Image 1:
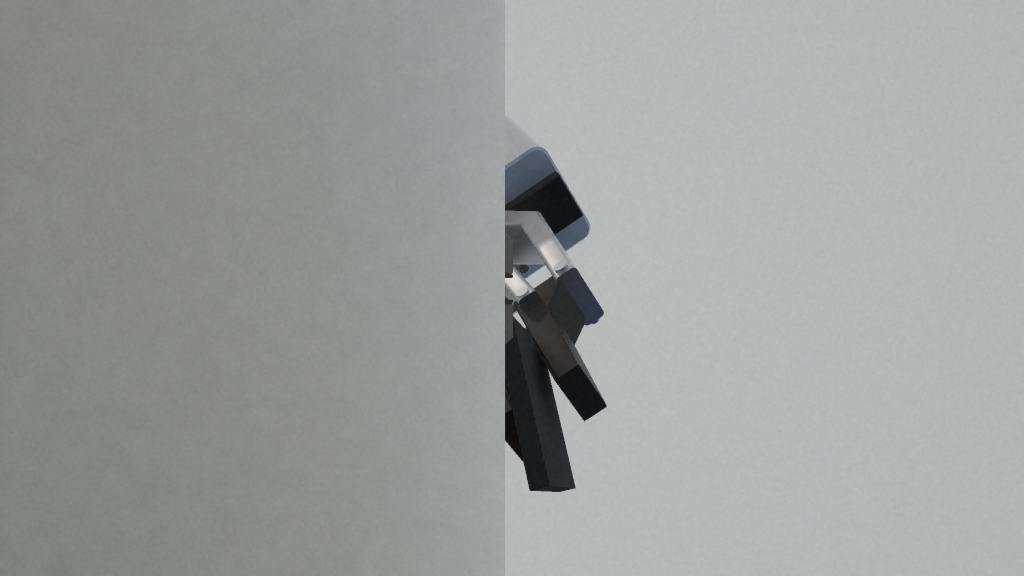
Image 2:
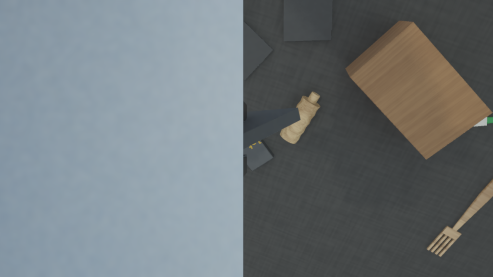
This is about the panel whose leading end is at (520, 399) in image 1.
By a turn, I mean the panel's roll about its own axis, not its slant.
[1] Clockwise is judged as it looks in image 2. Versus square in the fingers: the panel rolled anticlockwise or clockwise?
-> anticlockwise
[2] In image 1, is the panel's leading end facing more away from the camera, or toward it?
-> toward
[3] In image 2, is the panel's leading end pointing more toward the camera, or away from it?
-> away
